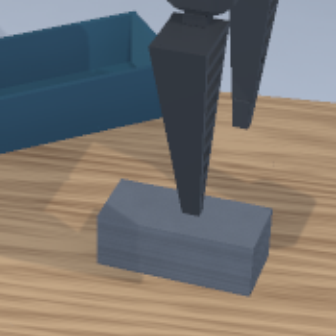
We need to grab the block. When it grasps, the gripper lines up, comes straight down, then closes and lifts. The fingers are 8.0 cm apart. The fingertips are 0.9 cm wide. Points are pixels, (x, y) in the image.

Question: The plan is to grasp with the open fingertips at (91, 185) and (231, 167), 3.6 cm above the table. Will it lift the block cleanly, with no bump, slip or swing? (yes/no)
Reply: no
